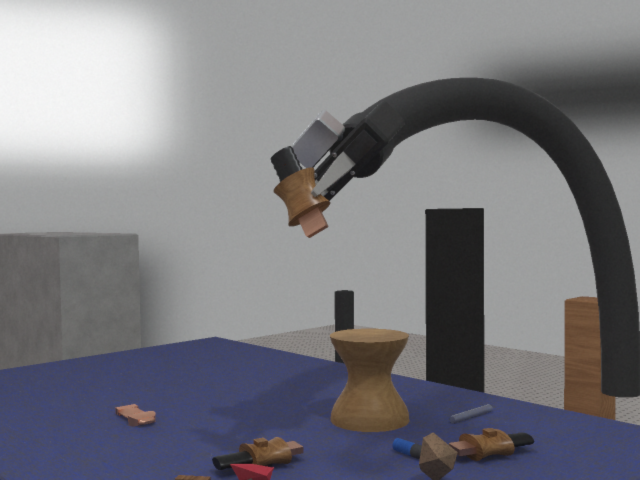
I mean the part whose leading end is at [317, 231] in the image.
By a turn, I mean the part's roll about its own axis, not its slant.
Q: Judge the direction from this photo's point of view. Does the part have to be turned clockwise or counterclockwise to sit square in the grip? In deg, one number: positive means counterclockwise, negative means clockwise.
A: 27

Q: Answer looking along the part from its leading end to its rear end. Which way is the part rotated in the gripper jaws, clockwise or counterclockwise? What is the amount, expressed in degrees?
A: 27° clockwise

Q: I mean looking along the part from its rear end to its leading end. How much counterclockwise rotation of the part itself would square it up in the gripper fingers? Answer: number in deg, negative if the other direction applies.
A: -27

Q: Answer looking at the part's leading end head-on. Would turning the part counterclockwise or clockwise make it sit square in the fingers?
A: counterclockwise
